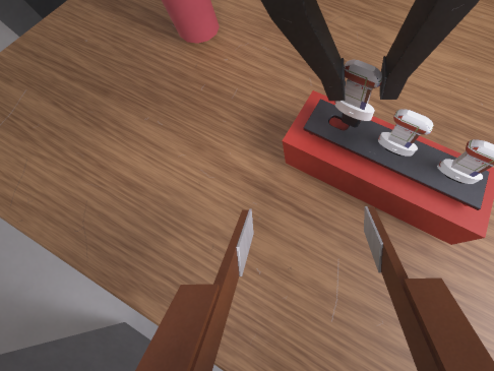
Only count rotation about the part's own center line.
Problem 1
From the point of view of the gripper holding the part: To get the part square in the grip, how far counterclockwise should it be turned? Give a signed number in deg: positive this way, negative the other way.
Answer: 24.0
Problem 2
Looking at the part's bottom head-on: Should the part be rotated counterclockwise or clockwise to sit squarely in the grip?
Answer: clockwise
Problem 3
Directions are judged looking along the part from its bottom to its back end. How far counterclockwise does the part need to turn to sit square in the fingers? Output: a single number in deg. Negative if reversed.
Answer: -24.0
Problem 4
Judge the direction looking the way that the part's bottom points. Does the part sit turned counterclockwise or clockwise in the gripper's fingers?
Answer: clockwise
